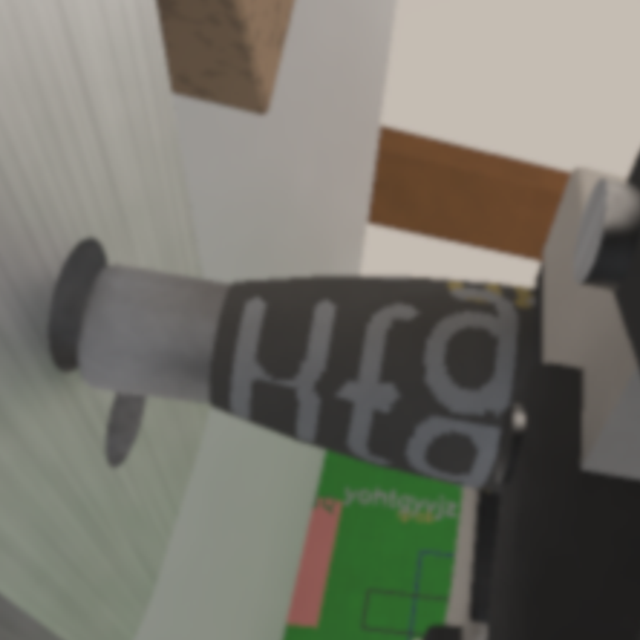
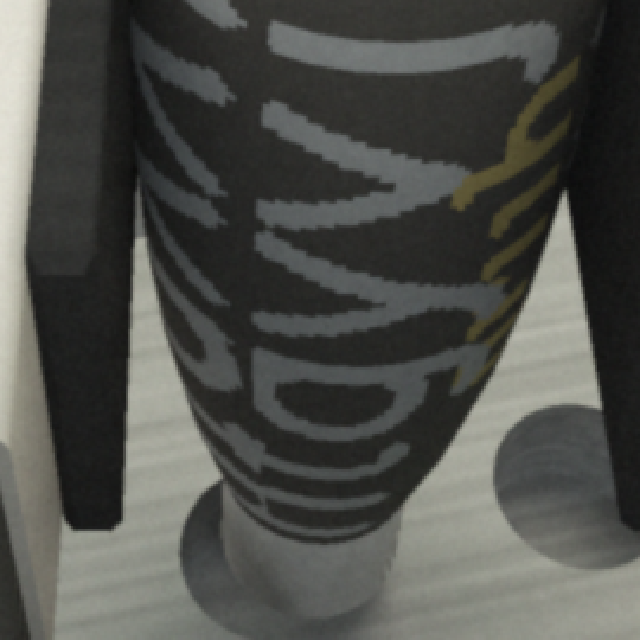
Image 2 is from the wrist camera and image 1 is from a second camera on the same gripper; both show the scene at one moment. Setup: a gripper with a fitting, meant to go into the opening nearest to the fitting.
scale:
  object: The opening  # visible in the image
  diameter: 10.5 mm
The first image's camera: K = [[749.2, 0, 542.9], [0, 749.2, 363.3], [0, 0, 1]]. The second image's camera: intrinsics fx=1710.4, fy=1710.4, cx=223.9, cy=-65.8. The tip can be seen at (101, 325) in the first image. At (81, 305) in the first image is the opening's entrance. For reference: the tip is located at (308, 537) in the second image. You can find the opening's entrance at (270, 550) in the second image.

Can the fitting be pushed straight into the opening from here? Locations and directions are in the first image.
Not yet. Tilt the fitting's rear end 2 degrees towards the camera, pivoting on its tip. Move the fitting 1.3 mm up in the image and 1.8 mm towards the camera. Then push it straight in.
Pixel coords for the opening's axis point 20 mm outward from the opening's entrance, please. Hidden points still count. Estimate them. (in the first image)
(347, 354)
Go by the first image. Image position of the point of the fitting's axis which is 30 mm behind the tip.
(474, 383)
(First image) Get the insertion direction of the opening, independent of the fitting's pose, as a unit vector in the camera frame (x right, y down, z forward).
[-0.96, -0.18, -0.21]
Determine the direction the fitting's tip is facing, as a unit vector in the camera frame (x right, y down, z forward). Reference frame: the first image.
[-0.96, -0.16, -0.25]
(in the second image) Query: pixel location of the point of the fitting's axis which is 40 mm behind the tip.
(357, 59)
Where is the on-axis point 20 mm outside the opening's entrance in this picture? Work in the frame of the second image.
(279, 370)
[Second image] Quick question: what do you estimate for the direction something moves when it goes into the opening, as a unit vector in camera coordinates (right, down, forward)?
[0.00, 0.70, 0.71]
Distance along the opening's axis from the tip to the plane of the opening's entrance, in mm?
1.1 mm
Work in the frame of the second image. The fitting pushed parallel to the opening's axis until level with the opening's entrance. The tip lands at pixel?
(308, 545)
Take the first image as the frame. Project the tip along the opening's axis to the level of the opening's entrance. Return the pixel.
(87, 322)
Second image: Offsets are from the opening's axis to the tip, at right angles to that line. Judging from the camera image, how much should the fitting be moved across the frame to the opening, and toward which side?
2.2 mm toward the left
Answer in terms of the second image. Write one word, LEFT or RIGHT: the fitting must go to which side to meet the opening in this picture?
LEFT
